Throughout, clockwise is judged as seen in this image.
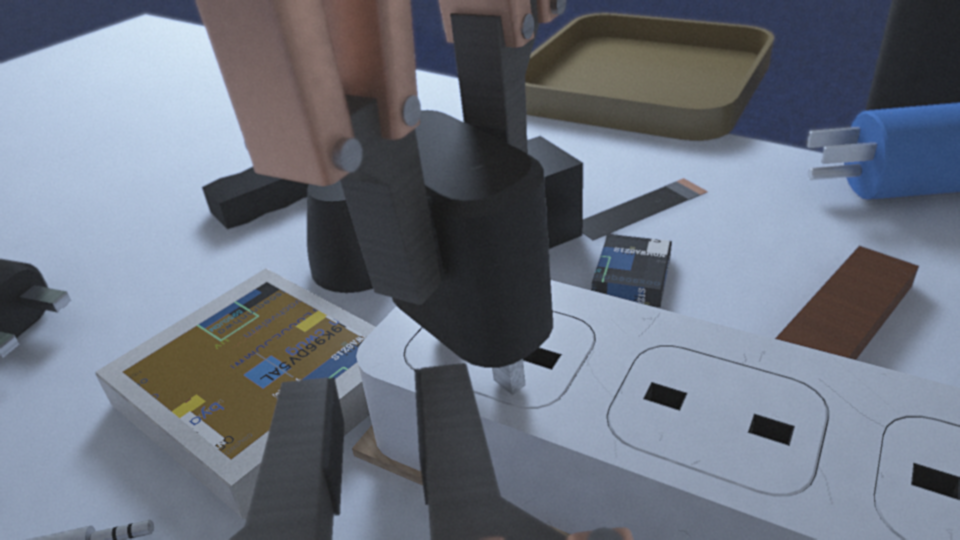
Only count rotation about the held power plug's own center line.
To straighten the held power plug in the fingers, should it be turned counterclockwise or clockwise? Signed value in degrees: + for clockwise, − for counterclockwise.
-21
